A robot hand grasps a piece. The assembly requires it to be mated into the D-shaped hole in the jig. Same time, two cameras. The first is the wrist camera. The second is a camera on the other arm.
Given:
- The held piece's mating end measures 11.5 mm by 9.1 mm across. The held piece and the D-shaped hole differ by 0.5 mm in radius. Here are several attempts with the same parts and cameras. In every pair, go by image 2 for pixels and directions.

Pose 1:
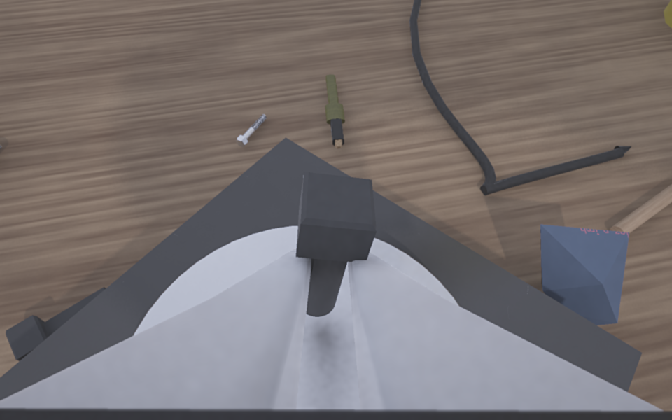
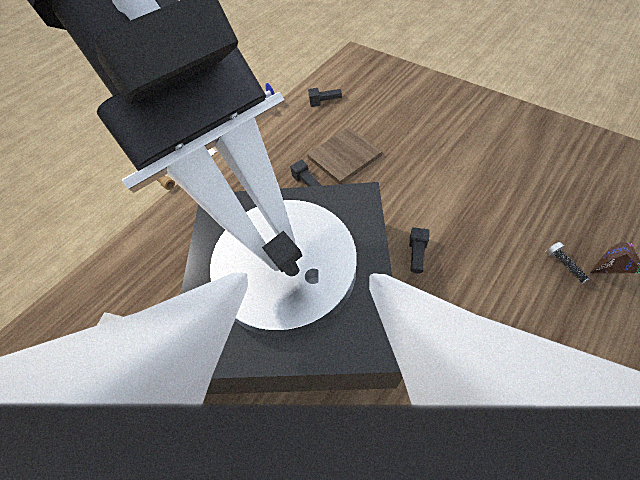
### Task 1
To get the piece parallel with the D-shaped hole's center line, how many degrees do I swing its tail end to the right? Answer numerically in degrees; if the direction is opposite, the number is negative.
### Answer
4
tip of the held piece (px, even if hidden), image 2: (291, 268)
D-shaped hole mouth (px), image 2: (313, 276)
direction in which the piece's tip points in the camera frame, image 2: [0.10, 0.35, 0.93]

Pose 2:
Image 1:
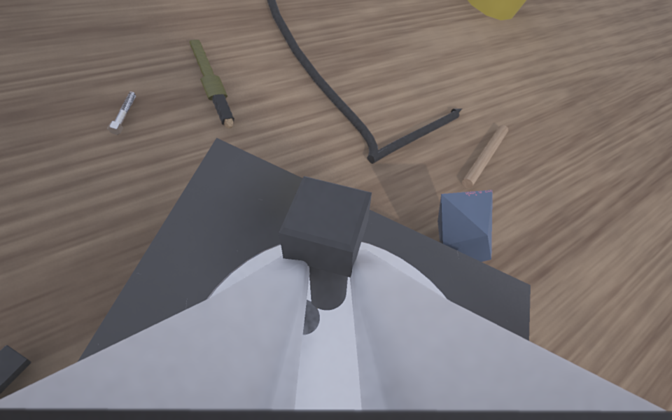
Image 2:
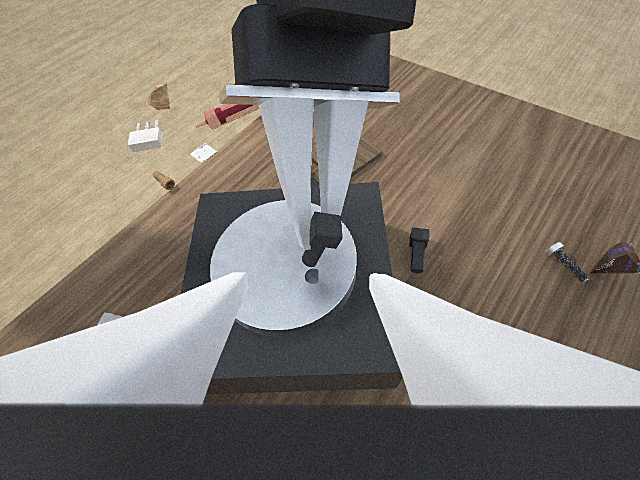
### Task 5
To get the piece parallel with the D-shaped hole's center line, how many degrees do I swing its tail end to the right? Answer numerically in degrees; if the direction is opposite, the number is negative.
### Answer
-20
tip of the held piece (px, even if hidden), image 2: (310, 259)
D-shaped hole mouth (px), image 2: (313, 276)
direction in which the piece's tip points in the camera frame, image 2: [-0.26, 0.52, 0.81]

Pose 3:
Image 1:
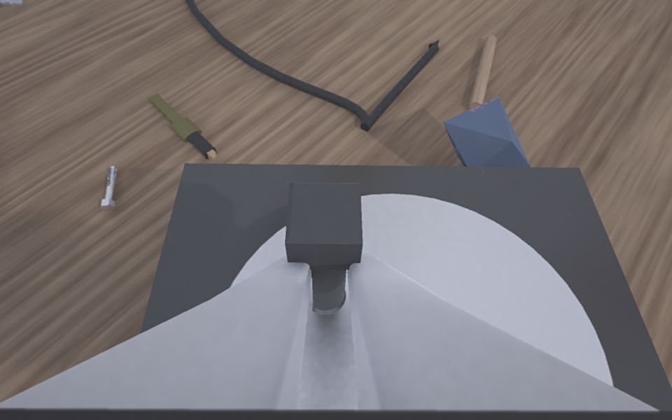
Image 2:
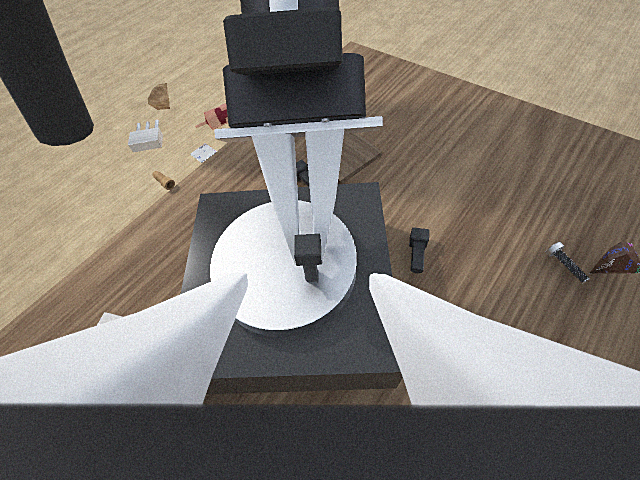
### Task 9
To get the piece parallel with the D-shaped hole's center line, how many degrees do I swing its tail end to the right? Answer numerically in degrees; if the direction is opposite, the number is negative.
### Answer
0
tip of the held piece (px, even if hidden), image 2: (313, 275)
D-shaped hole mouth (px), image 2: (313, 276)
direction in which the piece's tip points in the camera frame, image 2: [0.08, 0.53, 0.84]

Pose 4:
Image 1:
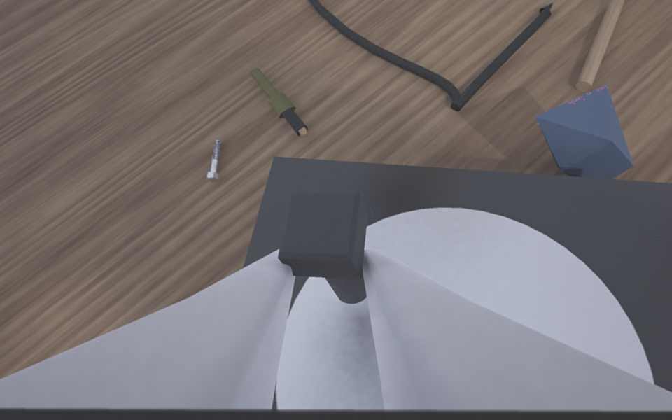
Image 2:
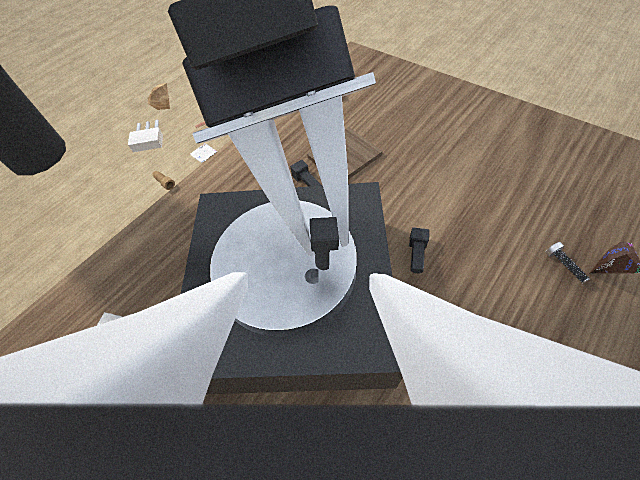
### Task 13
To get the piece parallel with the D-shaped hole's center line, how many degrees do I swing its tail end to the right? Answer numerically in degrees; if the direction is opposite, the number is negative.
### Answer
-4
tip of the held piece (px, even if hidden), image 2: (323, 263)
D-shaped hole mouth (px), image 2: (313, 276)
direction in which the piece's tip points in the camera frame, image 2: [0.02, 0.53, 0.85]
